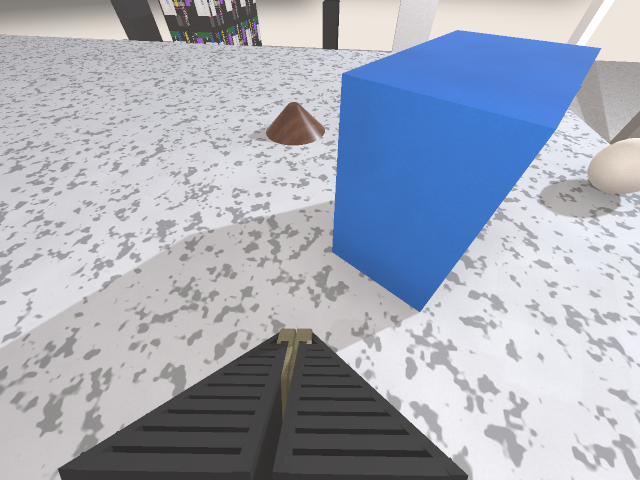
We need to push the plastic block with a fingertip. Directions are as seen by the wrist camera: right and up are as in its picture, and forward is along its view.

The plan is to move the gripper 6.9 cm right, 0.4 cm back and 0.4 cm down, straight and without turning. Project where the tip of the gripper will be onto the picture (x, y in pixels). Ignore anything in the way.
(474, 364)

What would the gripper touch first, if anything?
Nothing
